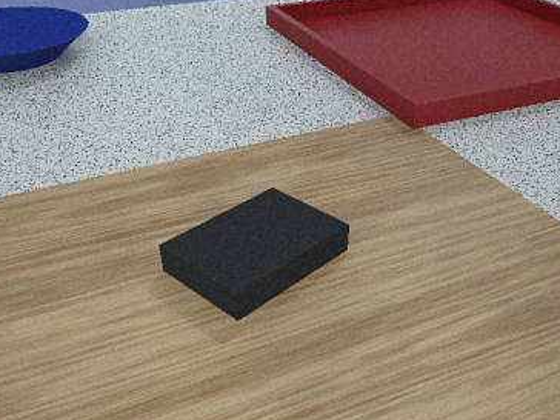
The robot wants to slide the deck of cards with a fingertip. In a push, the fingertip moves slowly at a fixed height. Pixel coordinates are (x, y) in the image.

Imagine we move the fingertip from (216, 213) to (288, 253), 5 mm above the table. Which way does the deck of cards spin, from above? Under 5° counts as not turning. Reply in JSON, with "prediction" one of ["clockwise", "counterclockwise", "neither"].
{"prediction": "clockwise"}

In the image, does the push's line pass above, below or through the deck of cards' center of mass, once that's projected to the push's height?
Above it

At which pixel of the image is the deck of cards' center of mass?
(257, 247)
